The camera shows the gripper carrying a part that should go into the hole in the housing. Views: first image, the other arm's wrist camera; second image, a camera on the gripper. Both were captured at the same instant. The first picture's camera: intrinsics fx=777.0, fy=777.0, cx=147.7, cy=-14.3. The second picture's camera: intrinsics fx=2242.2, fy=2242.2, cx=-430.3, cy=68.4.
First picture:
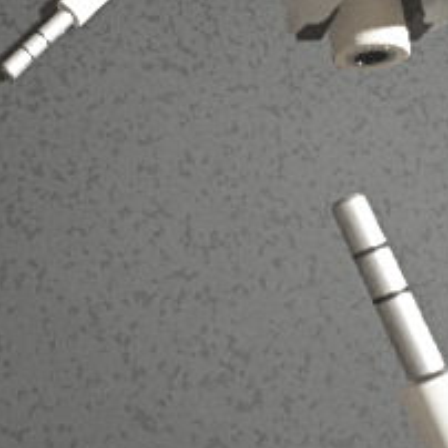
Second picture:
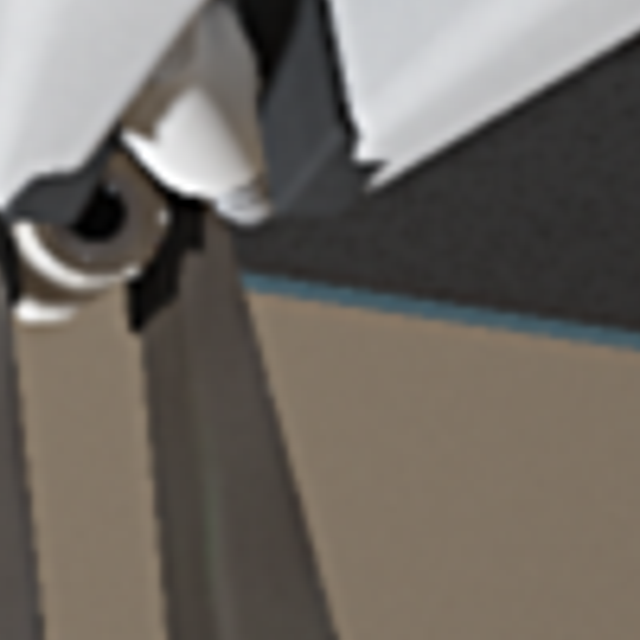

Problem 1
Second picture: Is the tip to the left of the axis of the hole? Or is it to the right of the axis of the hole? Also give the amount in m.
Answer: right, 0.0093 m

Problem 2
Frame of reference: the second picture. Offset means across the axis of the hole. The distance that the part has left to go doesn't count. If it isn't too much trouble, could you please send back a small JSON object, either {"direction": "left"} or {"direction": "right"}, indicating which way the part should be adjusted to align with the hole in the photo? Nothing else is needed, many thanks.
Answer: {"direction": "left"}

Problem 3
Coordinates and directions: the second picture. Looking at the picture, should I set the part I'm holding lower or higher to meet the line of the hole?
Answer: higher

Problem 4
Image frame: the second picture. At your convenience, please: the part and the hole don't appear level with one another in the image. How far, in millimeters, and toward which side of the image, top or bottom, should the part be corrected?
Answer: Toward the top, 2.3 mm

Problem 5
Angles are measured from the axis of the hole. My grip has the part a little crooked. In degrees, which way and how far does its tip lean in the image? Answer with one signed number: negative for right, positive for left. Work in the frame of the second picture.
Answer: -19°

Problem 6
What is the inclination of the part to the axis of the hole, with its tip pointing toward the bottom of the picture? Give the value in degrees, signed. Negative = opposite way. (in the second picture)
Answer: +1
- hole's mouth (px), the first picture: (371, 57)
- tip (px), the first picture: (345, 198)
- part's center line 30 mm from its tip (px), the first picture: (428, 377)
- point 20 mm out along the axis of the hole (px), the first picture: (386, 158)
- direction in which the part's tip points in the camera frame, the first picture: [-0.34, -0.84, 0.42]
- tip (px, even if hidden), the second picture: (248, 188)
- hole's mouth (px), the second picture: (94, 212)
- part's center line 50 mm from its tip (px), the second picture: (174, 73)
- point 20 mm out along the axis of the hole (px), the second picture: (130, 179)
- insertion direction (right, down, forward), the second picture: [0.05, 0.22, 0.97]
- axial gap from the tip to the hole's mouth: 0.0278 m
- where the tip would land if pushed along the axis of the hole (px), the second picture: (185, 233)
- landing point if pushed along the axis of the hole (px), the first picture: (326, 52)
